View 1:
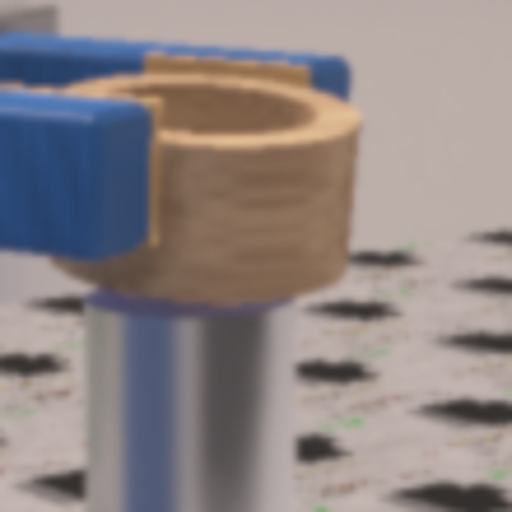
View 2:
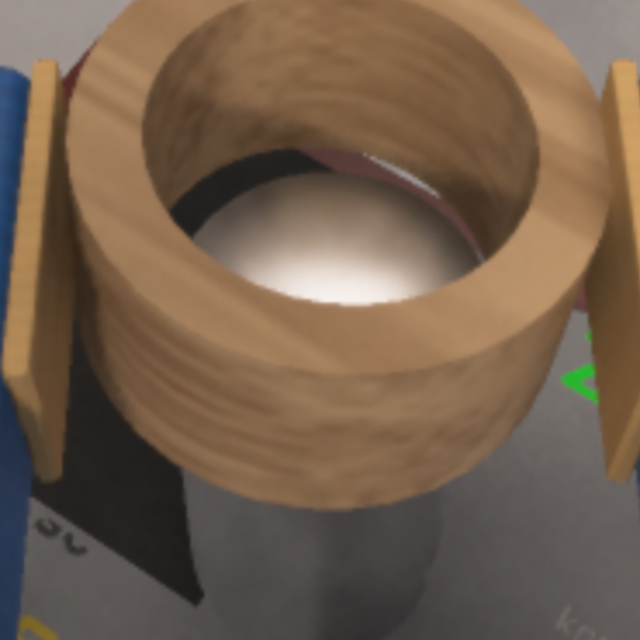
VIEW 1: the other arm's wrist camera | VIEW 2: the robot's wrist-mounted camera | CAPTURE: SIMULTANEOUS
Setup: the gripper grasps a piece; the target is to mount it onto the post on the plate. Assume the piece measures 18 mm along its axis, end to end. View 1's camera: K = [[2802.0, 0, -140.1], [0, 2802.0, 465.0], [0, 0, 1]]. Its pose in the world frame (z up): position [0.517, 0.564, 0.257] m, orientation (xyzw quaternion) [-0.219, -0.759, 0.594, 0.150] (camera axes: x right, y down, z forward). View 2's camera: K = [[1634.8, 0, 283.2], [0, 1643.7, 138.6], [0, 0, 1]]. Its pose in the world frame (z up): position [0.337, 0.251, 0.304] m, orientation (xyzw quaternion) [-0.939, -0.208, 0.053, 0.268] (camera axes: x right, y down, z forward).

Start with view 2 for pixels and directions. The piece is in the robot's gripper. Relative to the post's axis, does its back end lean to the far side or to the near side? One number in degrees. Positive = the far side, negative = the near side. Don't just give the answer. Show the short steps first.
Bottom at [318, 286]
10 mm back along its center line: [330, 207]
If it were straight, that would be at [322, 221]
The difference has a component of 14.2 px to the far side
At about 12.77 px/mm, that's 14.2 / 12.77 = 1.1 mm
Its back end leans asin(1.1 / 10) = 6° that way, so its bottom points to the near side
So: 6

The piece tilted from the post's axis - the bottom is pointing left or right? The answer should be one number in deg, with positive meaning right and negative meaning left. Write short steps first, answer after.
Bottom at [318, 286]
10 mm back along its center line: [330, 207]
If it were straight, that would be at [322, 221]
The difference has a component of 6.7 px right
At about 14.54 px/mm, that's 6.7 / 14.54 = 0.5 mm
Its back end leans asin(0.5 / 10) = 3° that way, so its bottom points left
So: -3

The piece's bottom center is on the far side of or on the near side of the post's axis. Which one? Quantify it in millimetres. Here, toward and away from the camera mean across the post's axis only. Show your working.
View 2: bottom at [318, 286], post at [331, 314]
View 1: bottom at [195, 260], post at [189, 297]
Let g be the gap along the axis, d the offset away from view 2's camera, and s the offset to the right in view 2
s ≈ -1.1 mm
In view 2 it looks 1.9 mm out along the axis: 0.43 g + 0.9 d + 0.01 s = 1.9
In view 1 it looks 4.4 mm out along the axis: 0.98 g - 0.1 d - 0.16 s = 4.4
Solving: g = 4.3 mm, d = 0.1 mm
So: Far side, 0.1 mm

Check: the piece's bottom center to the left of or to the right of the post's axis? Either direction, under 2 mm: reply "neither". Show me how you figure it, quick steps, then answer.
Bottom at [318, 286], post at [331, 314]
Gap along the axis ≈ 4.3 mm
Pushed straight on, it lands at [316, 312]
Its miss has a component of 14.6 px left
Scale that way ≈ 13.17 px/mm
Offset = 14.6 / 13.17 = 1.1 mm
So: neither

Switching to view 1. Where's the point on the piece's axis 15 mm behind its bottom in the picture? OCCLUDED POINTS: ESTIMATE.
[203, 136]

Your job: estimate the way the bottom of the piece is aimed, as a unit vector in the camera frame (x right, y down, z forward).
[-0.02, 0.94, 0.35]

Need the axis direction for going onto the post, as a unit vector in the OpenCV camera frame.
[0.03, 0.97, 0.25]

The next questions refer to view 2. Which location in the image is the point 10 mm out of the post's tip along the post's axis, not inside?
[336, 253]

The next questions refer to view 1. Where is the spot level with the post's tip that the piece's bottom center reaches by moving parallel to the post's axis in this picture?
[195, 295]

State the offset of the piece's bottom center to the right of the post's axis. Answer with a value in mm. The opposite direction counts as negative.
0.7

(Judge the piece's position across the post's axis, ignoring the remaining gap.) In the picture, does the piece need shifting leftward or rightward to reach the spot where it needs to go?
It needs shifting leftward.
